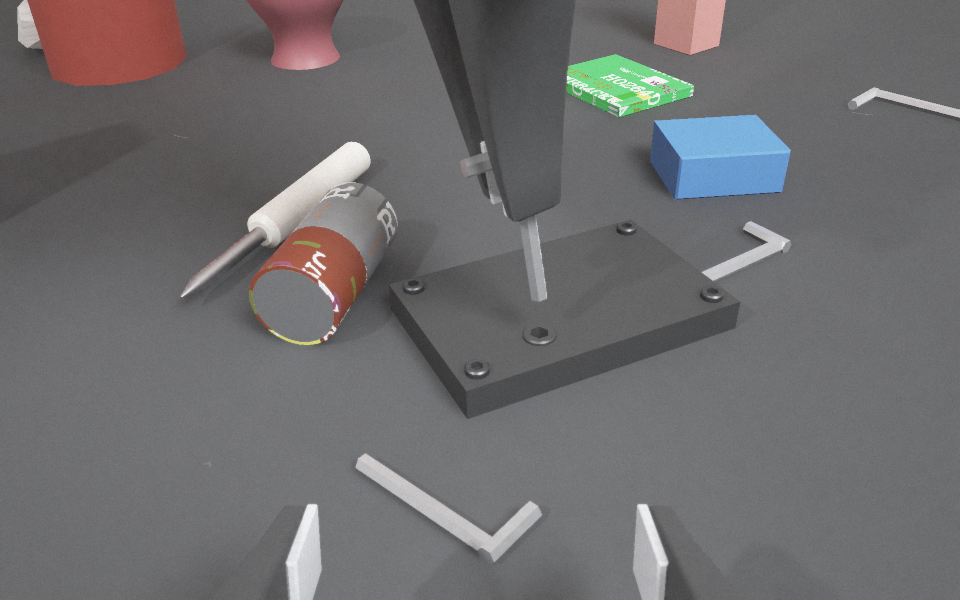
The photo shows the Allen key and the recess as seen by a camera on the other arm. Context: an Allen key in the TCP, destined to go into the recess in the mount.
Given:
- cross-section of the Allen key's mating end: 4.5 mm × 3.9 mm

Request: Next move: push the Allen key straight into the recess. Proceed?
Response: No. Tilt the Allen key's upper end 8.6° right and 4.1° closer to the camera, pivoting on its tip. Then push it straight in.
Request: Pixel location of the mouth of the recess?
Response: [539, 332]
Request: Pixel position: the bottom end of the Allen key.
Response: [539, 298]
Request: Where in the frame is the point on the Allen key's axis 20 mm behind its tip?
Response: [528, 226]
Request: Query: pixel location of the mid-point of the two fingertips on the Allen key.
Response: [521, 201]
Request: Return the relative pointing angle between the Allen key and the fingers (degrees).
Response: 8.8°
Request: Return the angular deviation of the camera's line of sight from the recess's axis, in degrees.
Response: 53.5°
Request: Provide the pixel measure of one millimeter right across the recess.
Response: 3.8
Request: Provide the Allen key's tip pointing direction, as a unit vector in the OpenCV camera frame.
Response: [0.16, 0.85, 0.50]
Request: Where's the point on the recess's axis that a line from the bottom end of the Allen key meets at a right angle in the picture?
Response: [540, 298]
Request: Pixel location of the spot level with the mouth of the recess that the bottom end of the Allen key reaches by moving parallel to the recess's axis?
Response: [538, 332]
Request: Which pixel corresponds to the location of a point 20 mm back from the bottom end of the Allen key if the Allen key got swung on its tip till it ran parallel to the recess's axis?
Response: [541, 229]
